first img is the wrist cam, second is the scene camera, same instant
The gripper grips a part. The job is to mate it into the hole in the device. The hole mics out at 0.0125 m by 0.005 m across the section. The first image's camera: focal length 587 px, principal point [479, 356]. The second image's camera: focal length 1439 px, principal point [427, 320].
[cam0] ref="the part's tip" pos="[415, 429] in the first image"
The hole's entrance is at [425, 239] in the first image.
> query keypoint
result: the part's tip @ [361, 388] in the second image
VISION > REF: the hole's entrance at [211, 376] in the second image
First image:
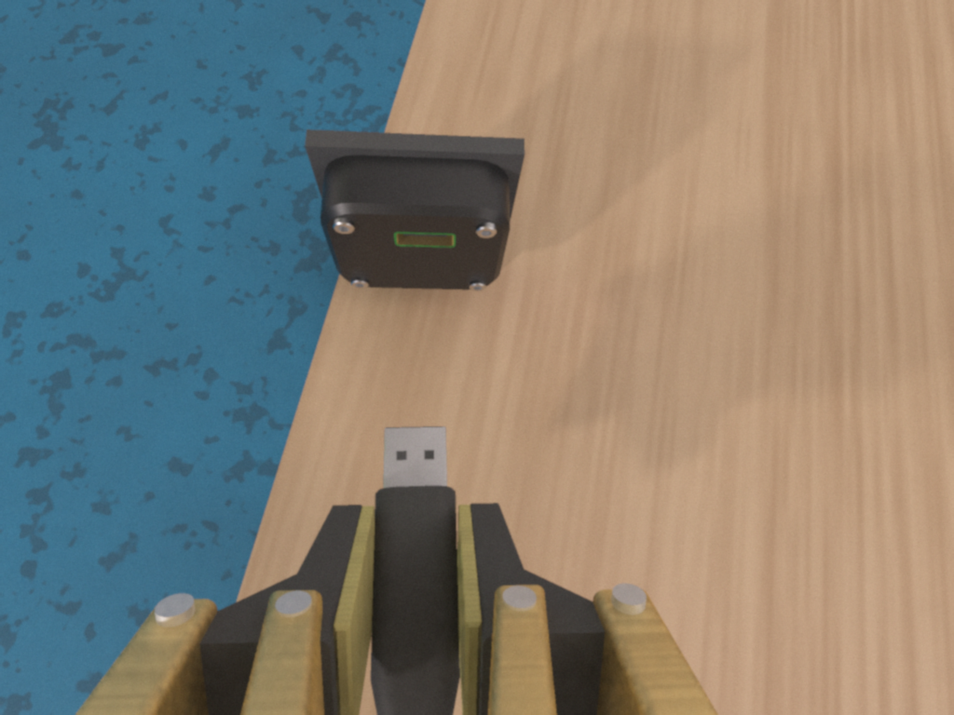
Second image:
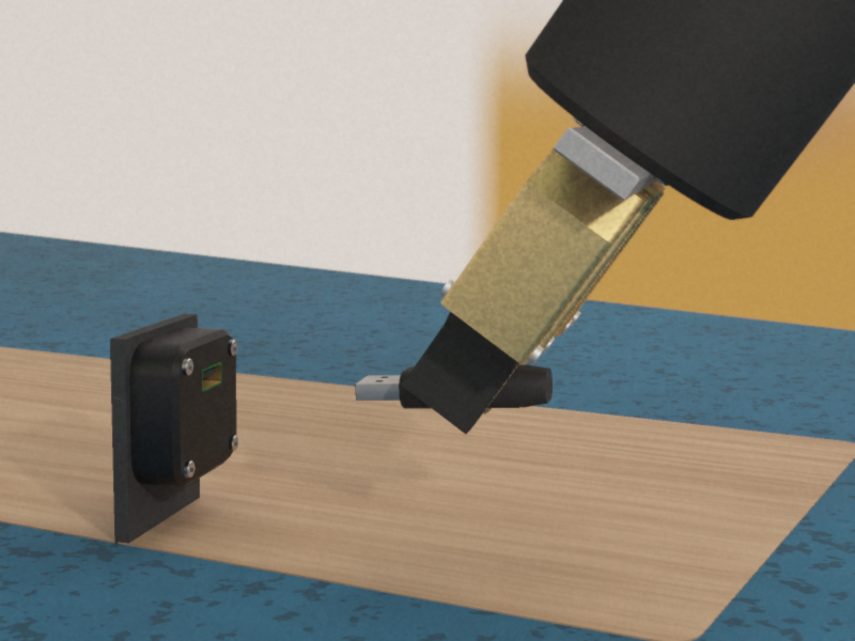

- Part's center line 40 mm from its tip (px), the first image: [415, 653]
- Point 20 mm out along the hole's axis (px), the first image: [422, 323]
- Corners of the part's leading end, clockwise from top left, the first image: [384, 427], [446, 425], [445, 431], [386, 433]
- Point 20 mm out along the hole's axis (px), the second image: [281, 381]
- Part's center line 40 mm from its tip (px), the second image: [511, 386]
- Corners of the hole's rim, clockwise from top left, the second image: [202, 371], [220, 363], [221, 381], [202, 390]
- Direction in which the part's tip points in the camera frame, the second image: [-0.97, 0.02, 0.23]
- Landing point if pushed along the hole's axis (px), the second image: [210, 378]
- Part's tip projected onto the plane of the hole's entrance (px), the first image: [421, 240]

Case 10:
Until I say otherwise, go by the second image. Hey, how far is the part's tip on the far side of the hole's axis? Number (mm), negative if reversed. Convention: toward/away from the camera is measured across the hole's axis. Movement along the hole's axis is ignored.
-1

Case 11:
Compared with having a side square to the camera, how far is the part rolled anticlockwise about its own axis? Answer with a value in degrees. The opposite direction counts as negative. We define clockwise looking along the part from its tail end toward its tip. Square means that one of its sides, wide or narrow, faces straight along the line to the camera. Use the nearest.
+11

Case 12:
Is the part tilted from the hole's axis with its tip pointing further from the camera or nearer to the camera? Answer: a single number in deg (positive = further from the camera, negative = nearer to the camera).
-1

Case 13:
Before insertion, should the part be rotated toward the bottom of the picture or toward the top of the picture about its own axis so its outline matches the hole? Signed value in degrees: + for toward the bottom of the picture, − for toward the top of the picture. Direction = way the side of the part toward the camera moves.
0

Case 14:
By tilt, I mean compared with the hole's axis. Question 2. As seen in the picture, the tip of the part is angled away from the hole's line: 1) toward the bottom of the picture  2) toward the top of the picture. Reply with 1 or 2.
1

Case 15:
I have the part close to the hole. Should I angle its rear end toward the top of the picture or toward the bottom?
Bottom
